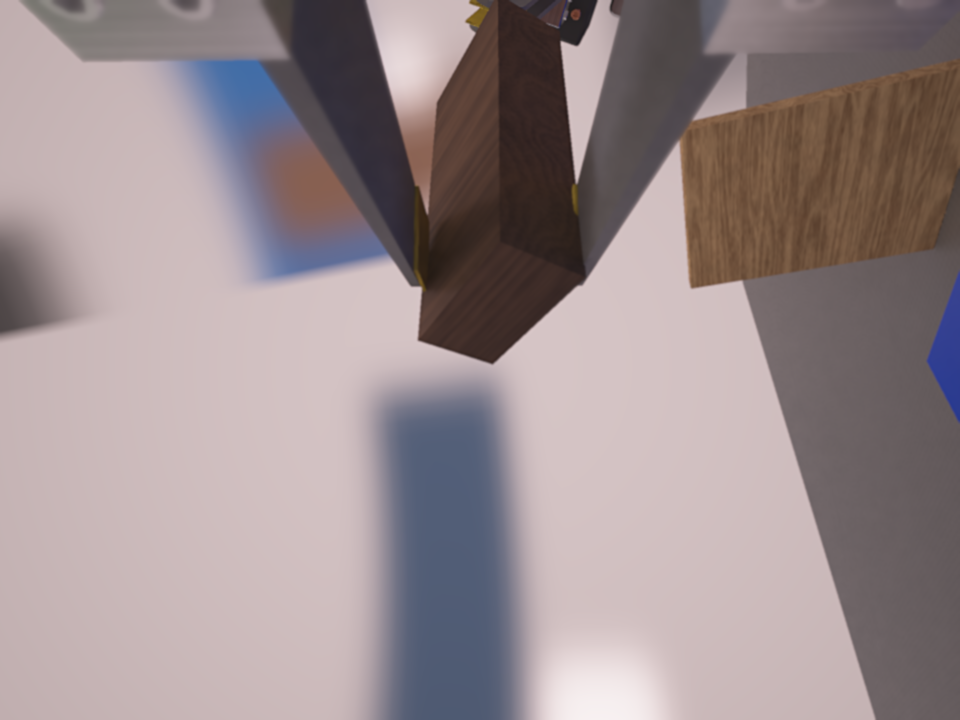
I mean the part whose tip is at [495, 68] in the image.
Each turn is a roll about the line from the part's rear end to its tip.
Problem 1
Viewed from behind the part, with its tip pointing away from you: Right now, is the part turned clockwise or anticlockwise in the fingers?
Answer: Clockwise
